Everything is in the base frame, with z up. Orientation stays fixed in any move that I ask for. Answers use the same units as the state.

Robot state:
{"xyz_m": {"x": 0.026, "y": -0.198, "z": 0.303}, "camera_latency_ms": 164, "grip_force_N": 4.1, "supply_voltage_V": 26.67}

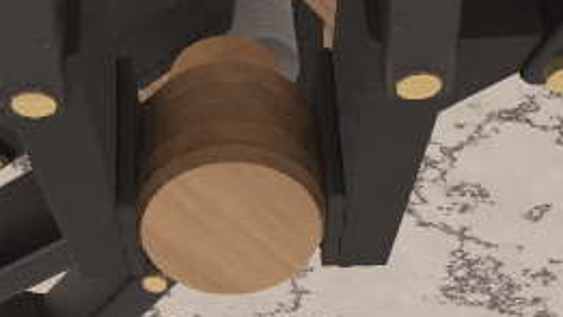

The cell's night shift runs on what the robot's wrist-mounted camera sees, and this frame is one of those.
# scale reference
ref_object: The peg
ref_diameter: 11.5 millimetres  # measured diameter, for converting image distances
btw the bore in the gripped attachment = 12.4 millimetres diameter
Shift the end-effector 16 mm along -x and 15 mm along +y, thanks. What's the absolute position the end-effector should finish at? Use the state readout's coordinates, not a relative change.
{"x": 0.010, "y": -0.183, "z": 0.303}
